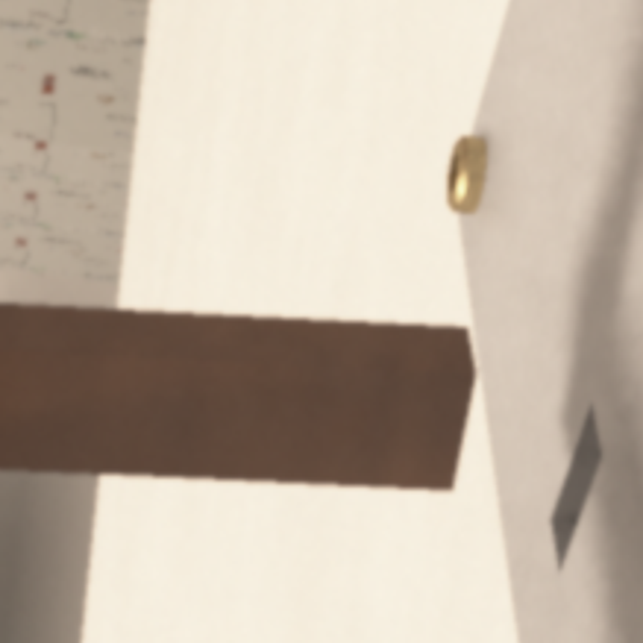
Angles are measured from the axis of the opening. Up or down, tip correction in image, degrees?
Down 4.6°

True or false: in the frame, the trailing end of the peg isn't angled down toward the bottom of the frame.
False

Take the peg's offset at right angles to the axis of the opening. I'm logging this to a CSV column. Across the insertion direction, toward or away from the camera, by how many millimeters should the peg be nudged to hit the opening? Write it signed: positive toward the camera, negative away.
1.4

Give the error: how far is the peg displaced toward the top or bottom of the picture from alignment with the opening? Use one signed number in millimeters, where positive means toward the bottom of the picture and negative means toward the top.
-3.6 mm

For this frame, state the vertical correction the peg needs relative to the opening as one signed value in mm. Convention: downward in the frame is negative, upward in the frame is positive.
-3.6 mm
